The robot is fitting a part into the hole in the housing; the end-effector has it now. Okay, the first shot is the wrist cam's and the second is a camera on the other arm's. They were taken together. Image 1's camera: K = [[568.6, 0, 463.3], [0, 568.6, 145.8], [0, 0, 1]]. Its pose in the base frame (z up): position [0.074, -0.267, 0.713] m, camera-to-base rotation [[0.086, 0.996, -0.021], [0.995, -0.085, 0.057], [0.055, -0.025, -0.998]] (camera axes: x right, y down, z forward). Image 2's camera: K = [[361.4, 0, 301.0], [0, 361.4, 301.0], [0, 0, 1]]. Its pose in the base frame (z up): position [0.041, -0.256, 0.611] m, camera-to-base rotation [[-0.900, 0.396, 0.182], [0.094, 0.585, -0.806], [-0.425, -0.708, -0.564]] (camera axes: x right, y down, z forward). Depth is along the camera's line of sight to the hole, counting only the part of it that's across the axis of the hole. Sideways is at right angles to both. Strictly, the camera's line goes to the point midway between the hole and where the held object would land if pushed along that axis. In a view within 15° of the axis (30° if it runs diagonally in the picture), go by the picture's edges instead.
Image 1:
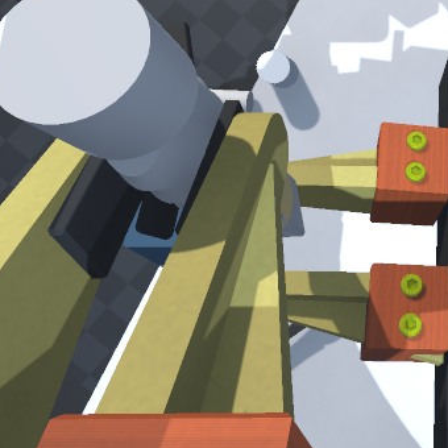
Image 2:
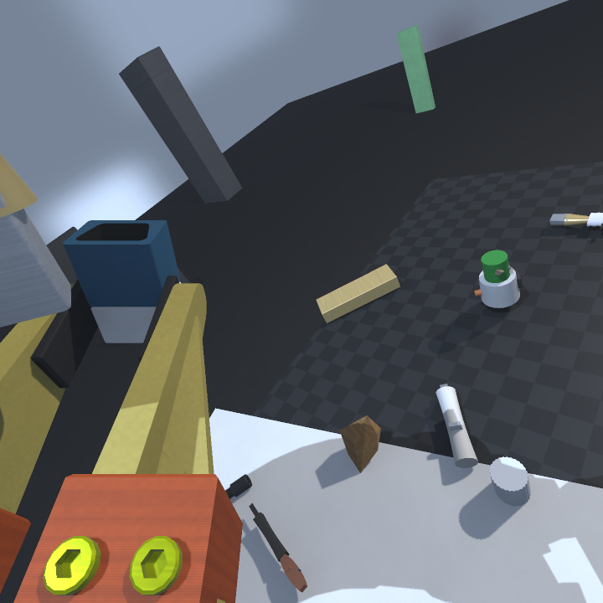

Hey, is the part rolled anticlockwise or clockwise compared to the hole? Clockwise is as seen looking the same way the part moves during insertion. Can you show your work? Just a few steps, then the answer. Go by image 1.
Across its tip, its midline runs from [267, 215] to [300, 206]
Matched to the hole, that would run from [267, 211] to [300, 211]
So it's rolled about 15° anticlockwise
Answer: anticlockwise
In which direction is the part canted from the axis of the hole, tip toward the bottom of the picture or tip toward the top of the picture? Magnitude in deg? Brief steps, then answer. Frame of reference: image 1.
Tip at [283, 211]
50 mm back along its center line: [159, 117]
If it were straight, that would be at [170, 65]
The difference has a component of 51.3 px toward the bottom of the picture
At about 7.56 px/mm, that's 51.3 / 7.56 = 6.8 mm
Its back end leans asin(6.8 / 50) = 8° that way, so its tip points toward the top of the picture
Answer: 8° up
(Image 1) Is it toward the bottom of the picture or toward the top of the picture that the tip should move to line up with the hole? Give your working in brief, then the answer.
Tip at [283, 211], hole at [159, 208]
Gap along the axis ≈ 0.8 mm
Pushed straight in, it lands at [284, 212]
Its miss has a component of 3.6 px toward the bottom of the picture
Scale that way ≈ 4.84 px/mm
Offset = 3.6 / 4.84 = 0.7 mm
Answer: up
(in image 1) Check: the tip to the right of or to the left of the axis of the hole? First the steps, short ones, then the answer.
Tip at [283, 211], hole at [159, 208]
Gap along the axis ≈ 0.8 mm
Pushed straight in, it lands at [284, 212]
Its miss has a component of 126.0 px to the right
Scale that way ≈ 5.05 px/mm
Offset = 126.0 / 5.05 = 25.0 mm
Answer: right
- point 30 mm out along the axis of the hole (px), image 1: [67, 139]
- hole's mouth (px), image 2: [117, 231]
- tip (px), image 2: [30, 307]
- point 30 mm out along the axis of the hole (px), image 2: [53, 33]
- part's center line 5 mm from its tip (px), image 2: [7, 275]
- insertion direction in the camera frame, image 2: [0.00, 0.81, 0.59]
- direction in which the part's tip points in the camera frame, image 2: [0.14, 0.80, 0.58]
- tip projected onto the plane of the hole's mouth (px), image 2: [33, 312]
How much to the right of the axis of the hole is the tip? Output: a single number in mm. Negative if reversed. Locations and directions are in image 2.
-15.0
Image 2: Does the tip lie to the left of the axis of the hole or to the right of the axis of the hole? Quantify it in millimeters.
15.0 mm left
